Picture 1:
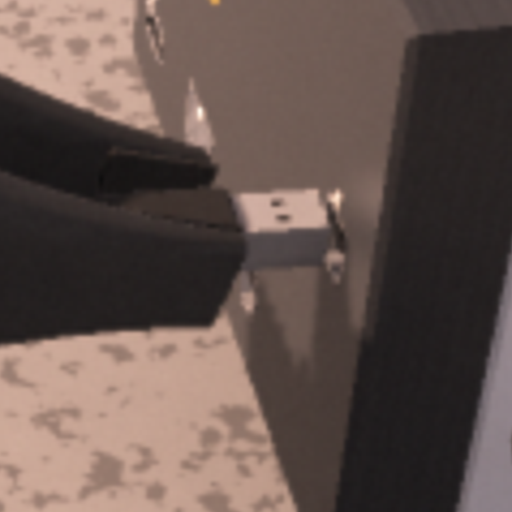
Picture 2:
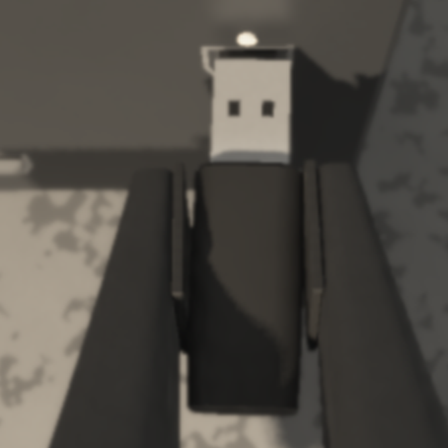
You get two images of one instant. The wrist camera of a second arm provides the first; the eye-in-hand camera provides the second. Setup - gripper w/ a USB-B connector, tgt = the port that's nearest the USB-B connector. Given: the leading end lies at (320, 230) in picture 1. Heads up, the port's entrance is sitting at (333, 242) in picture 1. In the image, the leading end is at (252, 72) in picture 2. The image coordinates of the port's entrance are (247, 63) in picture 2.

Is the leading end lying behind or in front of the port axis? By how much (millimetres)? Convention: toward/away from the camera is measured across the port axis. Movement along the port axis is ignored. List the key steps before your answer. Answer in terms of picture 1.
Picture 1: leading end at (320, 230), port at (333, 242)
Picture 2: leading end at (252, 72), port at (247, 63)
Let g be the gap along the axis, d the offset away from picture 1's camera, and s the offset downward in picture 1
s ≈ -1.7 mm
In picture 1 it looks 1.5 mm out along the axis: 0.96 g + 0.26 d = 1.5
In picture 2 it looks 0.5 mm across the axis (right is positive): -0.78 d + 0.62 s = 0.5
Solving: g = 2.1 mm, d = -2.0 mm
So: 2.0 mm in front
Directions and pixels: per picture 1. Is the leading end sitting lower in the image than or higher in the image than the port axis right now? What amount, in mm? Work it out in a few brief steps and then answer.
Leading end at (320, 230), port at (333, 242)
Gap along the axis ≈ 2.1 mm
Pushed straight in, it lands at (336, 228)
Its miss has a component of 13.0 px toward the top of the picture
Scale that way ≈ 7.66 px/mm
Offset = 13.0 / 7.66 = 1.7 mm
So: 1.7 mm higher
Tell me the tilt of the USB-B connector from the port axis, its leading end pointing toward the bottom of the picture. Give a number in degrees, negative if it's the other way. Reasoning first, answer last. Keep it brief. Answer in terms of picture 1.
Leading end at (320, 230)
10 mm back along its center line: (245, 235)
If it were straight, that would be at (245, 237)
The difference has a component of 2.4 px toward the top of the picture
At about 7.7 px/mm, that's 2.4 / 7.7 = 0.3 mm
Its tail end leans asin(0.3 / 10) = 2° that way, so its leading end points toward the bottom of the picture
So: 2
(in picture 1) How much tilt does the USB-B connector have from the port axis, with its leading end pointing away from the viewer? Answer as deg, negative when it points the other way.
-1
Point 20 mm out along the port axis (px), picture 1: (183, 257)
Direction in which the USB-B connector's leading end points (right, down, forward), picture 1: [1.00, -0.07, 0.03]
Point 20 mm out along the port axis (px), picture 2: (247, 236)
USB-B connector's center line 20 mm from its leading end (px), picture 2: (247, 249)
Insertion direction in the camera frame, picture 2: [0.01, -0.98, 0.21]
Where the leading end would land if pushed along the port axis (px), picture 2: (252, 54)
